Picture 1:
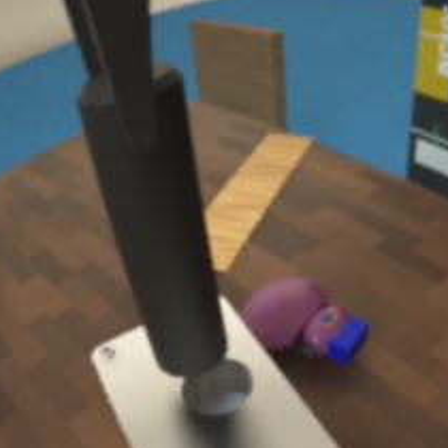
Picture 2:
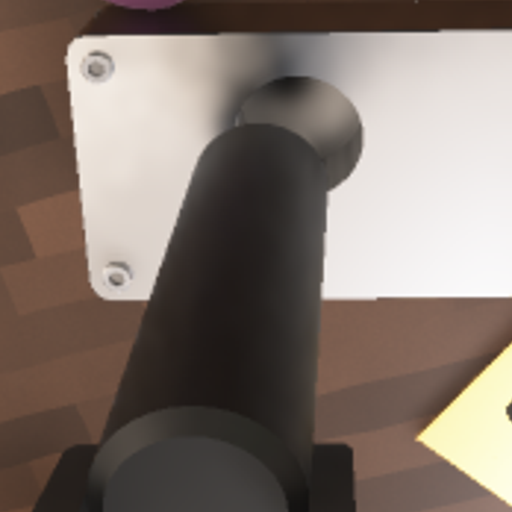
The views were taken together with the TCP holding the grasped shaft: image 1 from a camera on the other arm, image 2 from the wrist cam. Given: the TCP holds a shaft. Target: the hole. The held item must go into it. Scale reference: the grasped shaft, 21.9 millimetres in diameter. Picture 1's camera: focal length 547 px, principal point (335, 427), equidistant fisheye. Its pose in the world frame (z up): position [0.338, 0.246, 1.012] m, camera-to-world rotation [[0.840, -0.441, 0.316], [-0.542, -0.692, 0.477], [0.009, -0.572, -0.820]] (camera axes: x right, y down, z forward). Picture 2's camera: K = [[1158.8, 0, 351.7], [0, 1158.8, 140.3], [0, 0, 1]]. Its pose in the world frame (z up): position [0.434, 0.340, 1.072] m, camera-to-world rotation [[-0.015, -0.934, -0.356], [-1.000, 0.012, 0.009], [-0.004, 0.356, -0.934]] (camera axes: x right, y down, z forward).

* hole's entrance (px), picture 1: (217, 384)
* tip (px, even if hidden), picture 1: (192, 353)
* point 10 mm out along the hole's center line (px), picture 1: (211, 362)
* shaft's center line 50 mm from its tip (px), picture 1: (154, 206)
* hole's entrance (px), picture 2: (298, 138)
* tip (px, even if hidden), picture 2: (261, 182)
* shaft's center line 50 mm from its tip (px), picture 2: (229, 341)
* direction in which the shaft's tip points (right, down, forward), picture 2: [0.00, -0.36, 0.93]
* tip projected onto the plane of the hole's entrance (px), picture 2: (266, 157)
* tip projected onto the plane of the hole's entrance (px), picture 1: (199, 377)
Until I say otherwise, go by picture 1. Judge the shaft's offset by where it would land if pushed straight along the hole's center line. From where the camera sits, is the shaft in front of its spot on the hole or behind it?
behind
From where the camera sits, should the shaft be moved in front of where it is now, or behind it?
in front
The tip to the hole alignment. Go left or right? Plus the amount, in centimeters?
right, 0.46 cm
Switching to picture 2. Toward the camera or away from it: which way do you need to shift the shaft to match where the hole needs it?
Toward
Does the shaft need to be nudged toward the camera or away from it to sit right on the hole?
Toward it
